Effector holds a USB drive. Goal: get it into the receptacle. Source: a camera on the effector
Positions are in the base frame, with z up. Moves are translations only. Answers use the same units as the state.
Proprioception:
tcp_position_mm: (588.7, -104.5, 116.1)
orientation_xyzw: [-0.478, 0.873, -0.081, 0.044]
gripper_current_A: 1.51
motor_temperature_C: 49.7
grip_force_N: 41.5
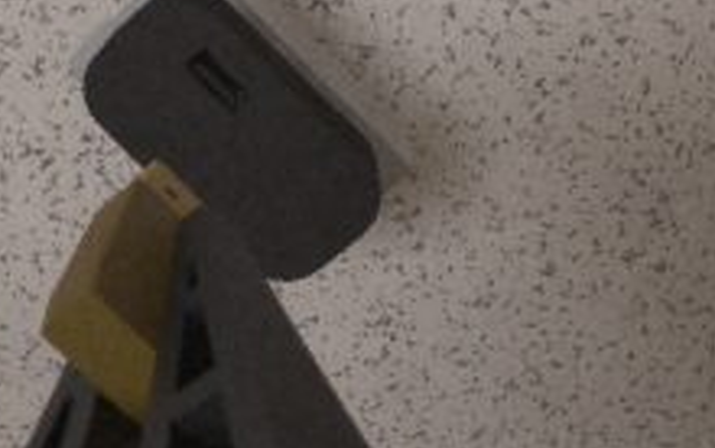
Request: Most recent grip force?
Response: 41.5 N
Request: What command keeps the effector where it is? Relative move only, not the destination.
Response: (0.0, 0.0, 0.0)
